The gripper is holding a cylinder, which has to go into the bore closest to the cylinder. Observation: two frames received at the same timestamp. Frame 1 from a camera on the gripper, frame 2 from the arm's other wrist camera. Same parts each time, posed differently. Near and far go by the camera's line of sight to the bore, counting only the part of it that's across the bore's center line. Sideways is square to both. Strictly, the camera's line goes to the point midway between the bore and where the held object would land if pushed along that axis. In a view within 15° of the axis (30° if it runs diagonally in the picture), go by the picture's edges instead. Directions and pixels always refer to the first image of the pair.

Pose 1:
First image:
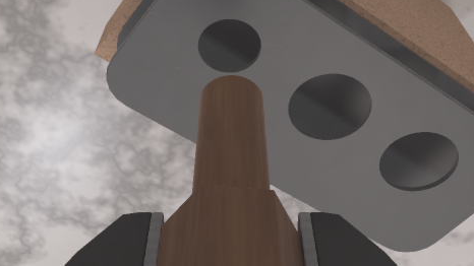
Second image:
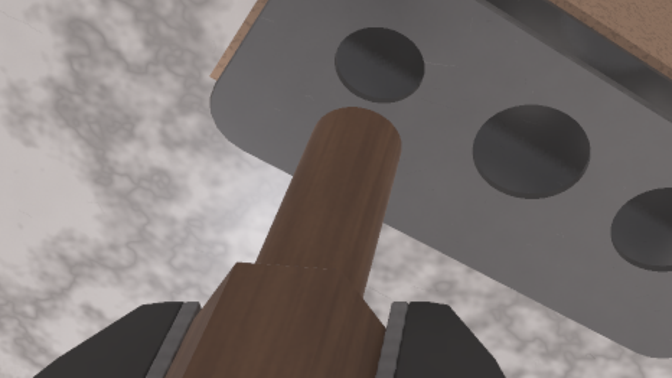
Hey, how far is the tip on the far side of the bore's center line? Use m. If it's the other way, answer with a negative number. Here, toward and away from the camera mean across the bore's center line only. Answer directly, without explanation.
+0.001
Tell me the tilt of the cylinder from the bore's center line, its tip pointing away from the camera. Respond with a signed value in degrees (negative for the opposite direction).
0
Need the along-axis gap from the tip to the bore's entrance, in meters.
0.022

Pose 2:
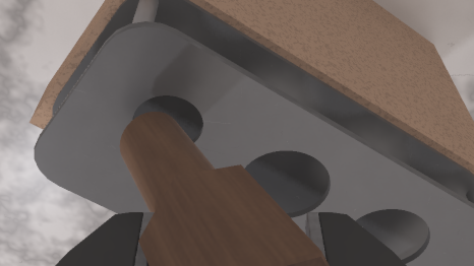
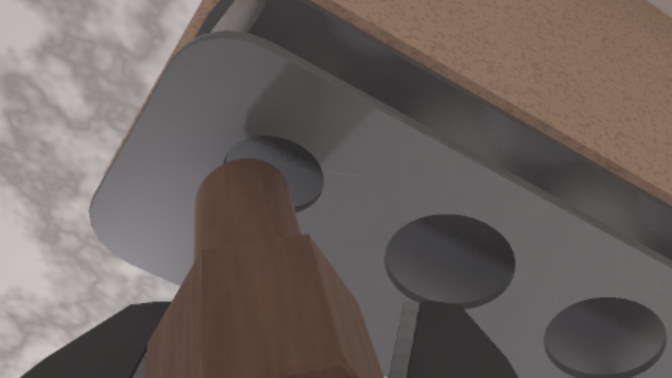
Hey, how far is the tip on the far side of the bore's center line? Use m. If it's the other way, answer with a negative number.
+0.002
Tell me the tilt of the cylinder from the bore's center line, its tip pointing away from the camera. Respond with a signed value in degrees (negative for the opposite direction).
+21
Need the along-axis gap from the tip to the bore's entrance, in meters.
0.004

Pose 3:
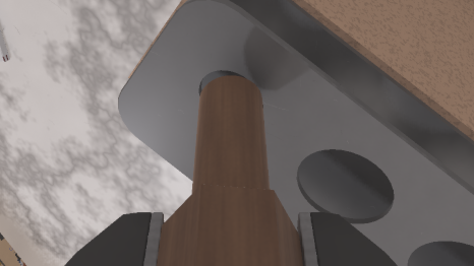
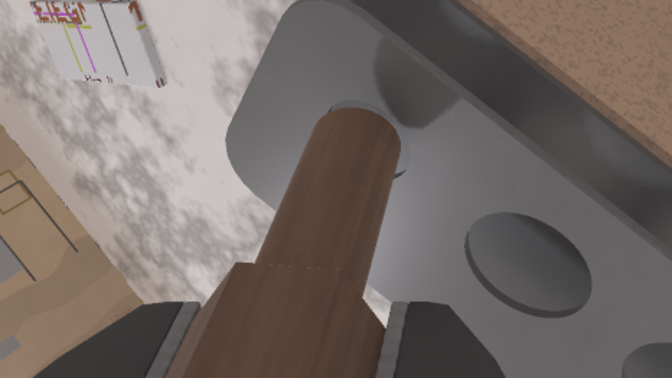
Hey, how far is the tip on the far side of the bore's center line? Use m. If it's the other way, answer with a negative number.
-0.005
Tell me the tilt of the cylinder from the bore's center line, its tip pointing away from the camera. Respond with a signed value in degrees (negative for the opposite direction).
+10
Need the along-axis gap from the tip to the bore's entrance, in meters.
0.005

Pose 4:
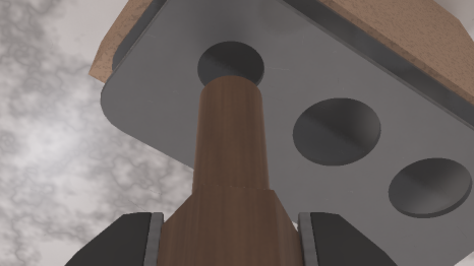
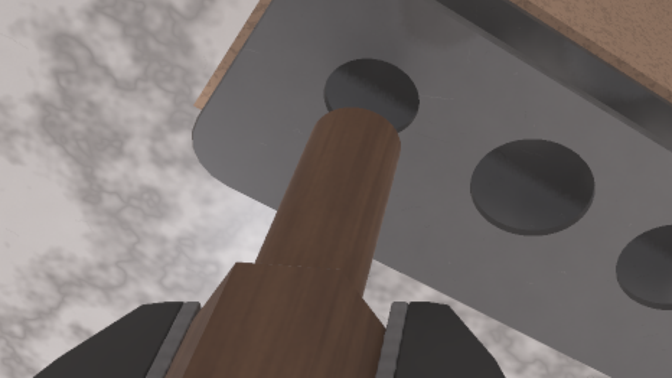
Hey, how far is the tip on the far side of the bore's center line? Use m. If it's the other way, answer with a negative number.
0.000
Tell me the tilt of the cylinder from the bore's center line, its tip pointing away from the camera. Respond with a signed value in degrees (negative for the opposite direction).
0
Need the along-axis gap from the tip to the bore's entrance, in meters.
0.012

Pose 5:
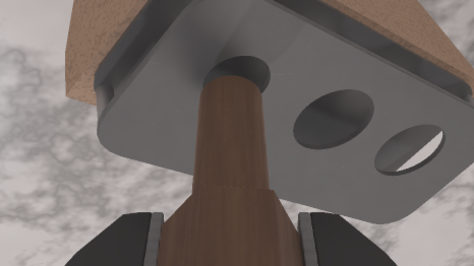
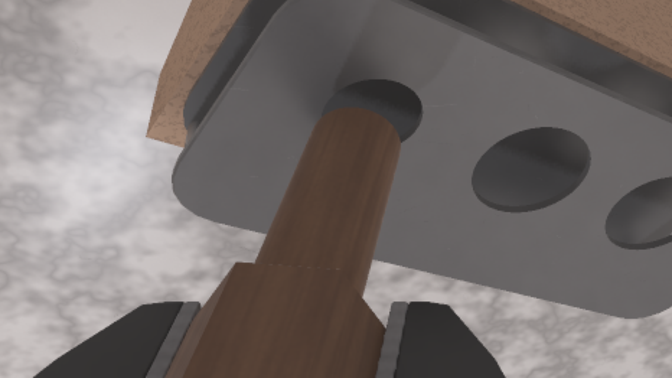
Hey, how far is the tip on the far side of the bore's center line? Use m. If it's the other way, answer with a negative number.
-0.001
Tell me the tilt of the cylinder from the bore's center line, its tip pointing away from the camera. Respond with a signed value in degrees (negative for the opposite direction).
+13
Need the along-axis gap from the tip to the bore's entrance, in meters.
0.005
